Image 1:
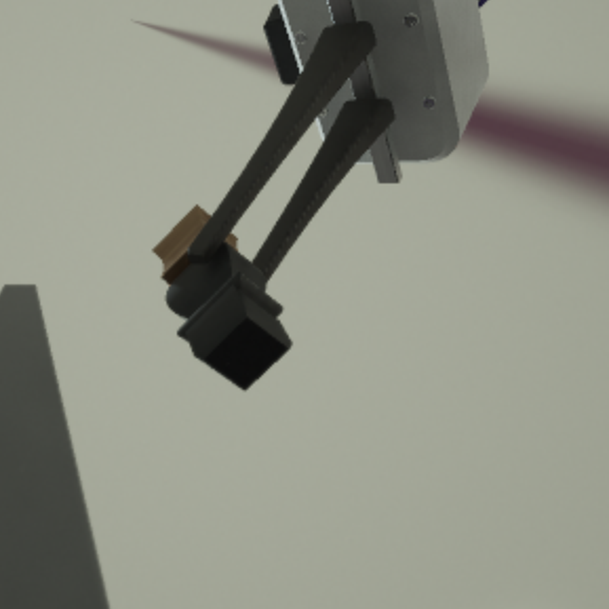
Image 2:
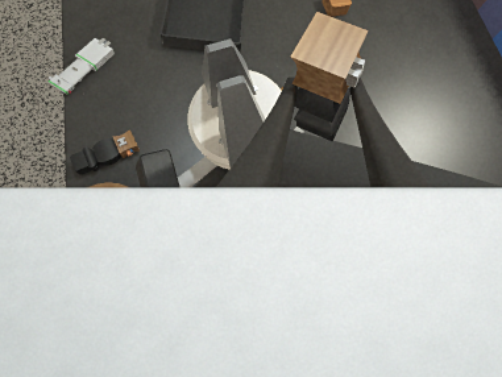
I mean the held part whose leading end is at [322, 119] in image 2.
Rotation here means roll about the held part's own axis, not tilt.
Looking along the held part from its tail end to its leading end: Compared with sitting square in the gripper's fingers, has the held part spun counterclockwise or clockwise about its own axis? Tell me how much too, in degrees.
Clockwise, 24 degrees
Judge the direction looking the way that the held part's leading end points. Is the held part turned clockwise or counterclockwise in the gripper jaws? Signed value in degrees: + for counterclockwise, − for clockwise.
-24
